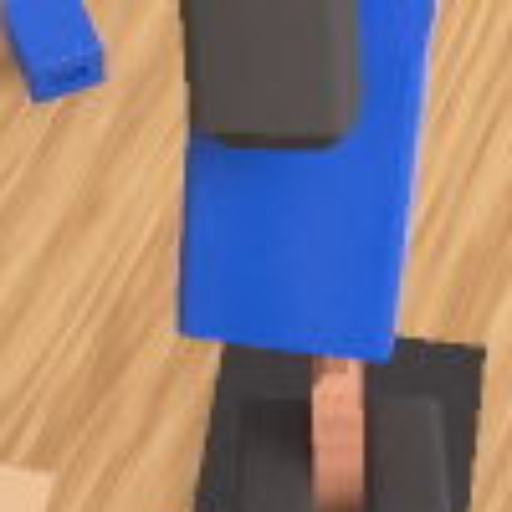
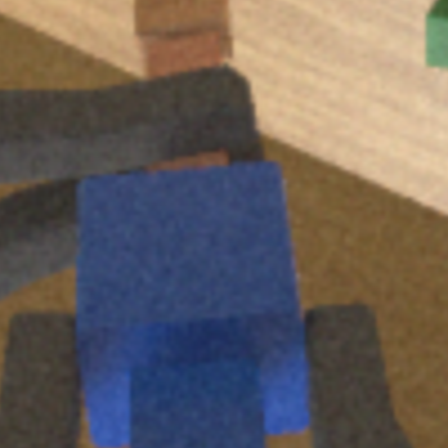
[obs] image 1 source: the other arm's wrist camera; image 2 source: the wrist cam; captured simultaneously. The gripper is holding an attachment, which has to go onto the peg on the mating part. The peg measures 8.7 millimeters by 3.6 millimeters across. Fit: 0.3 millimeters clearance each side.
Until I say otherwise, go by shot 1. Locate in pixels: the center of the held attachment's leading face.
(298, 279)

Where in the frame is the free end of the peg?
(336, 349)

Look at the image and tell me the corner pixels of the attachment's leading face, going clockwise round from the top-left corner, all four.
(218, 202), (411, 226), (389, 366), (172, 338)

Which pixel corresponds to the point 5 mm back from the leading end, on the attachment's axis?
(304, 219)

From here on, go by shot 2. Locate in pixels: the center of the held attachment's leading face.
(185, 227)

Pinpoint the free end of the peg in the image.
(190, 217)

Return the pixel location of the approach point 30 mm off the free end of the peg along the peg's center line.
(196, 390)

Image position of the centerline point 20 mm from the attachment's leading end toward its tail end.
(193, 359)

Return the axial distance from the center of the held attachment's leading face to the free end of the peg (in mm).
6 mm

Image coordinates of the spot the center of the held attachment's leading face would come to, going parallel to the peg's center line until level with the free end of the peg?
(184, 196)

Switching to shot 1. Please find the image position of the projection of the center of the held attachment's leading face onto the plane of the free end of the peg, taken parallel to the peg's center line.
(300, 350)

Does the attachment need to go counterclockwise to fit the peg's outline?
Yes

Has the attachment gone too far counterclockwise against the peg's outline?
No

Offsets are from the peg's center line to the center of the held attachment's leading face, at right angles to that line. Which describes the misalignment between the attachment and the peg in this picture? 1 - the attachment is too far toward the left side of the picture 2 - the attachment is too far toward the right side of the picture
1

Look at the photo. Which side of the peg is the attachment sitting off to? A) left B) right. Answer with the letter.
A

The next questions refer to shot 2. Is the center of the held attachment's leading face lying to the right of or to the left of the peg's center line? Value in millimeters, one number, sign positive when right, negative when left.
-1
